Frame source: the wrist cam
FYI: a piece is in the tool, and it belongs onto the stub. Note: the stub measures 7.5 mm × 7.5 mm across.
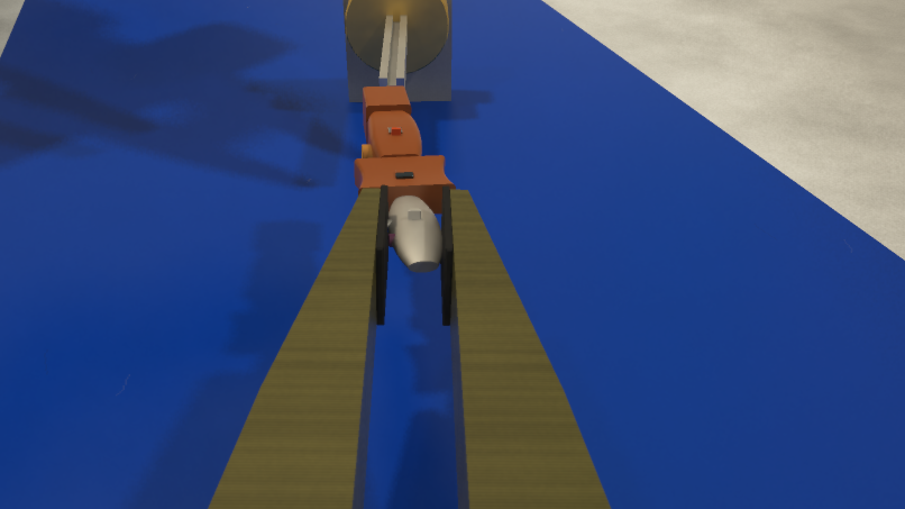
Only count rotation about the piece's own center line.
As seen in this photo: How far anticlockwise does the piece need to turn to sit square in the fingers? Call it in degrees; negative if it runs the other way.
0
